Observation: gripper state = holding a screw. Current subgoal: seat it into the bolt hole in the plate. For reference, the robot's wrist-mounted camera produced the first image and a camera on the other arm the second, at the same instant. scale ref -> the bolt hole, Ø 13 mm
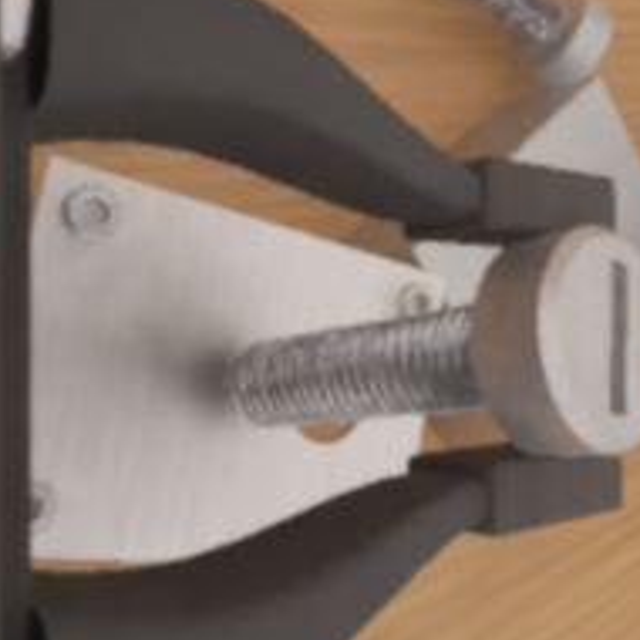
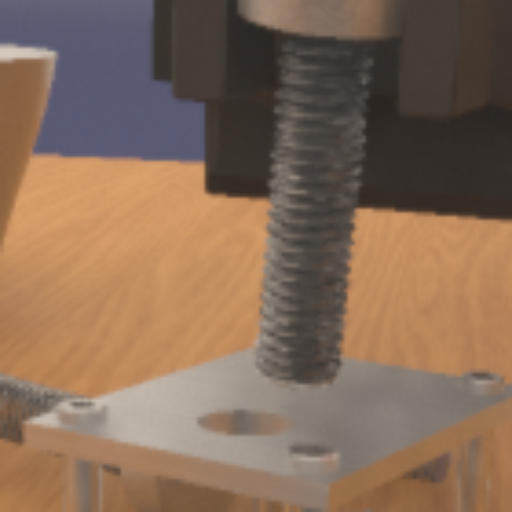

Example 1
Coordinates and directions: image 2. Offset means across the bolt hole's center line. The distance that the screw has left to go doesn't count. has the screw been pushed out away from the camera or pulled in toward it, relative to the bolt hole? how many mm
pushed out away from the camera, 10.9 mm
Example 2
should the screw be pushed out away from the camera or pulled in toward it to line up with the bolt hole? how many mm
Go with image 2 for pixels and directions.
pulled in toward the camera, 10.9 mm
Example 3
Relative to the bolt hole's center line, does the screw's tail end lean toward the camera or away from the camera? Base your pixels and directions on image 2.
toward
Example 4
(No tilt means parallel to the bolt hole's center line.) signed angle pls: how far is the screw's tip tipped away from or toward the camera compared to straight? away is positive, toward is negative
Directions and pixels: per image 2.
+10°
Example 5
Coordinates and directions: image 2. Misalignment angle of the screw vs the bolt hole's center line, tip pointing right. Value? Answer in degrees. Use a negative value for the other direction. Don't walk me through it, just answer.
-3
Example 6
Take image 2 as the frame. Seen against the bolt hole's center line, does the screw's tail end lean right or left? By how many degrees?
right, 3 deg
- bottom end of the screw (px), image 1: (262, 384)
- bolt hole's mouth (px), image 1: (328, 400)
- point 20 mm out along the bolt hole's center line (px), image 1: (411, 404)
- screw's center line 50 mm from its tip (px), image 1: (564, 344)
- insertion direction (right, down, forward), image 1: [-0.72, 0.04, 0.69]
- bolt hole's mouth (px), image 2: (245, 422)
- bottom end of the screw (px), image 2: (297, 373)
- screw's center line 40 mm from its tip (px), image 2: (324, 77)
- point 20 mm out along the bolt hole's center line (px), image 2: (249, 271)
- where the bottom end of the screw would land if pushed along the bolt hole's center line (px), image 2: (295, 404)
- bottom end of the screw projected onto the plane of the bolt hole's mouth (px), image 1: (247, 384)
